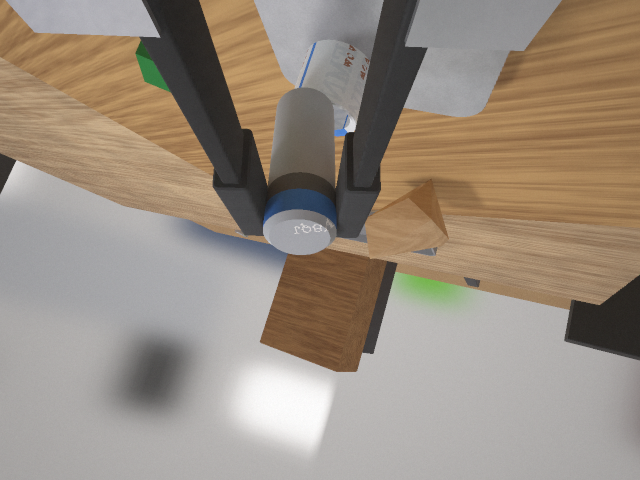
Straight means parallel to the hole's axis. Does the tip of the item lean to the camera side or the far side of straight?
It leans to the far side, by 27.2°.
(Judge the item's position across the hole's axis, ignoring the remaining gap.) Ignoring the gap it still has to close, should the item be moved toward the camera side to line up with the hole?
No
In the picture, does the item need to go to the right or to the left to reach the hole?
It needs to go to the right.
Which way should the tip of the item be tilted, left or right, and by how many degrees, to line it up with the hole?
Right, 10.5 degrees
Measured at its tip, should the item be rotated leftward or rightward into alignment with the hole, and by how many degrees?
Rightward, 10.5°
